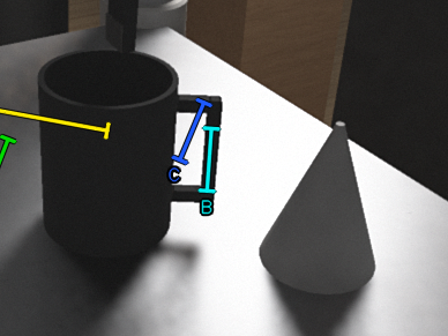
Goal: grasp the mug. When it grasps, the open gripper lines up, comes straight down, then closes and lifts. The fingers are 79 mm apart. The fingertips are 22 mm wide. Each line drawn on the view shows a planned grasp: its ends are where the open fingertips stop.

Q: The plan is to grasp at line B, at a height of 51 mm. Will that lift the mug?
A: Yes
